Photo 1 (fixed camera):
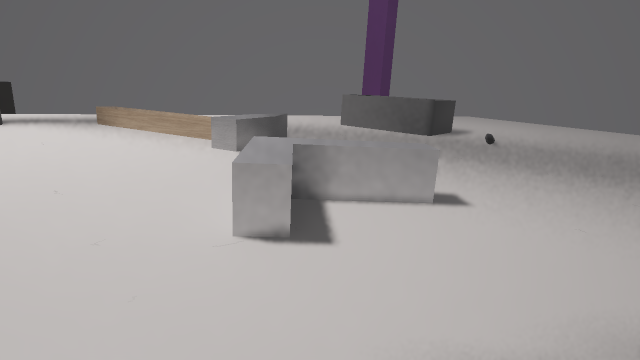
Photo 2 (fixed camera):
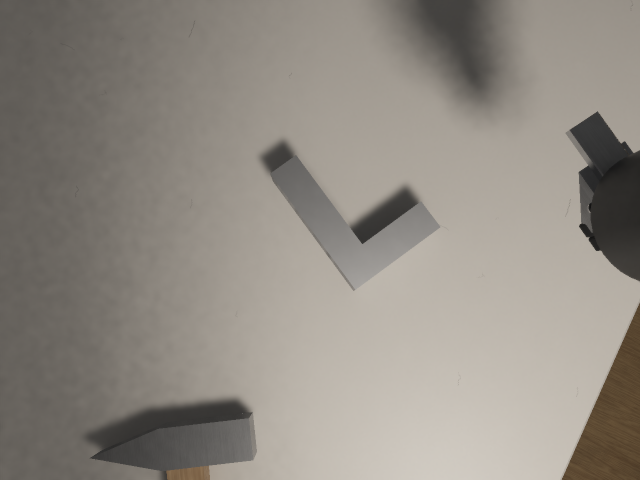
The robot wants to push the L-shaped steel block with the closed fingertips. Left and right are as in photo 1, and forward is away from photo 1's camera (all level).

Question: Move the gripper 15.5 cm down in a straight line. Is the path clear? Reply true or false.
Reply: true
